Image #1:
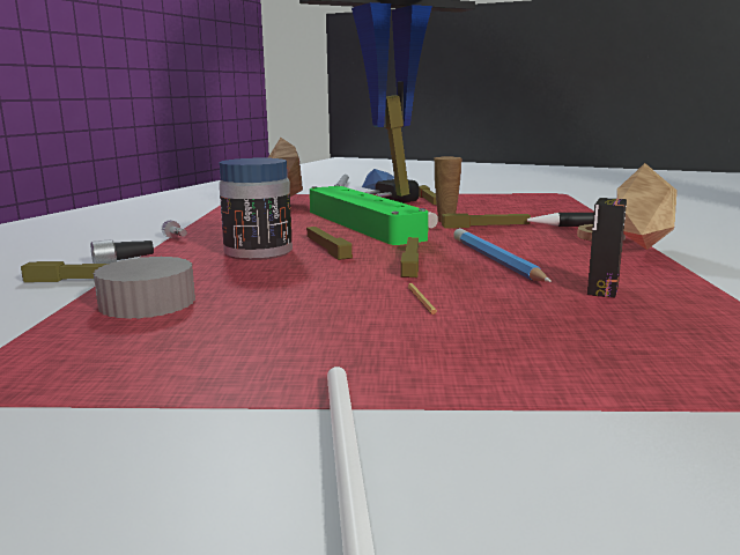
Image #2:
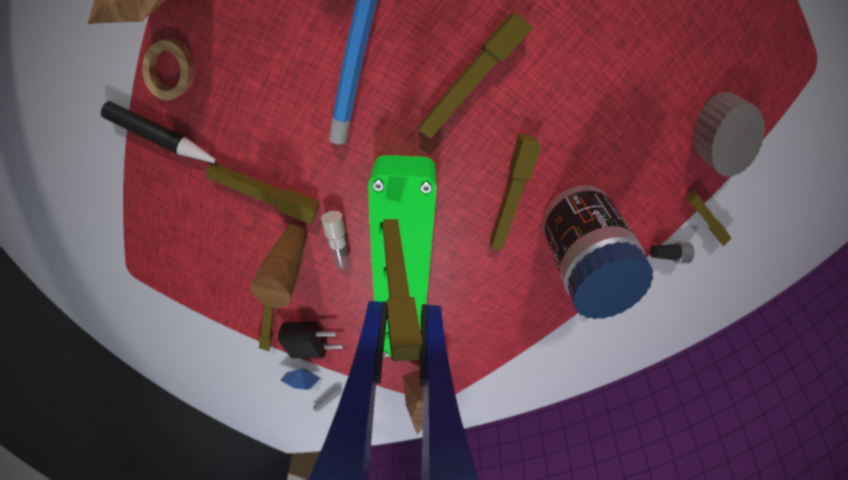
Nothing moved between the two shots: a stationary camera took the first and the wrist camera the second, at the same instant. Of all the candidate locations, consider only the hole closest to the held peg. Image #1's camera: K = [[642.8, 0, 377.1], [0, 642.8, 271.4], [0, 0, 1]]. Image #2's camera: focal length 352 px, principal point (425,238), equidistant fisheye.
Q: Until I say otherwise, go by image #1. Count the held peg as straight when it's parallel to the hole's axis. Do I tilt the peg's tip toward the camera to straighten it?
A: Yes.
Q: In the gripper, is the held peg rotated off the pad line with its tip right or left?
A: right
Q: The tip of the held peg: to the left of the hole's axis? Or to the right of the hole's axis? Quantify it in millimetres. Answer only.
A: right, 3 mm
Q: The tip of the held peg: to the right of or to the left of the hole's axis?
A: right
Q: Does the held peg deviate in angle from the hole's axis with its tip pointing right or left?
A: right
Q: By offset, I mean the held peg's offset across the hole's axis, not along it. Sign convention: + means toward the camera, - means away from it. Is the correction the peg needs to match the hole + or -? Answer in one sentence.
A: The correction is -.
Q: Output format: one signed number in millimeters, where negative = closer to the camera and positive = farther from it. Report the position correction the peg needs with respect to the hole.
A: 11
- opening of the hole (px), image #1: (399,206)
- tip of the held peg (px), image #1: (403,194)
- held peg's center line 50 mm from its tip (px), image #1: (394,131)
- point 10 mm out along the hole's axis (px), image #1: (399,193)
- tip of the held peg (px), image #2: (390,225)
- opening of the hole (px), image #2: (386,228)
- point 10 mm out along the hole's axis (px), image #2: (385,239)
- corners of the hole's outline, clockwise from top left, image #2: (379,222), (394,222), (394,234), (379,234)
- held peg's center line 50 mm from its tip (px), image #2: (399,299)
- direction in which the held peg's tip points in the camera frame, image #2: [-0.15, -0.63, 0.76]
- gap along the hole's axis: 11 mm
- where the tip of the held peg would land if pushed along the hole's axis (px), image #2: (392,212)
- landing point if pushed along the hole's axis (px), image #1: (403,208)
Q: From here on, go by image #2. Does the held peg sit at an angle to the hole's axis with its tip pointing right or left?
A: left
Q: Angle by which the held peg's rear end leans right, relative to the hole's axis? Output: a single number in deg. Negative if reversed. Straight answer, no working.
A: 9
